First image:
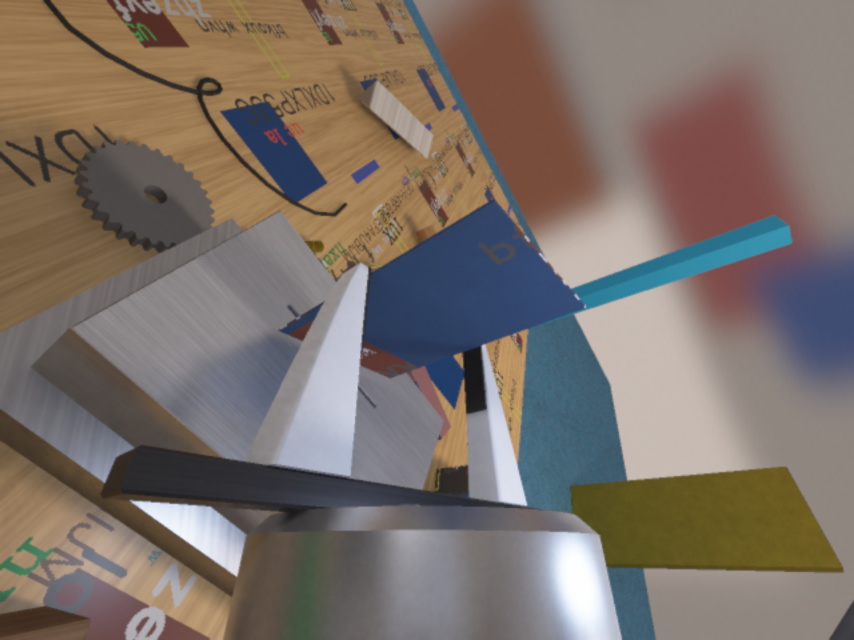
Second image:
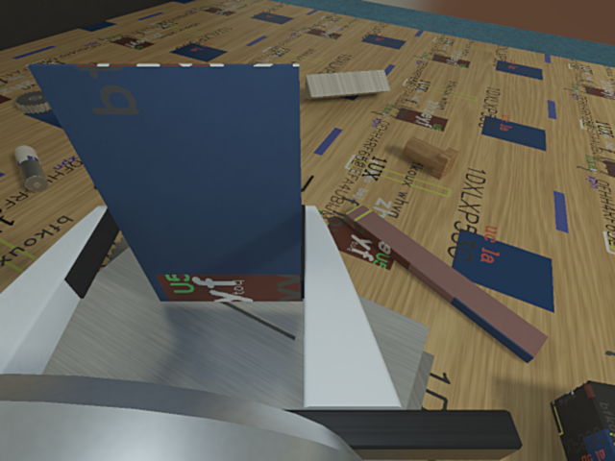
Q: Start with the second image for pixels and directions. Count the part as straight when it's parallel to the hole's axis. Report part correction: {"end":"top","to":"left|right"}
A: {"end":"top","to":"right"}
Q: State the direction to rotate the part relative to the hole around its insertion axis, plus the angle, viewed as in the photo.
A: clockwise, 27.2°
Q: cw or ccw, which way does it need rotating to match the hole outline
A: cw
